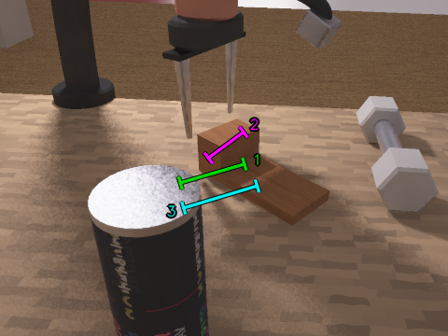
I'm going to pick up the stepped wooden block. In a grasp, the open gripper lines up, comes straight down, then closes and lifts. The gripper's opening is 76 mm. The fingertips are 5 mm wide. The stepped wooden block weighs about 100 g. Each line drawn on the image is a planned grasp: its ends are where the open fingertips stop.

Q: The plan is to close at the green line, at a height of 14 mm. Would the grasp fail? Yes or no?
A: Yes
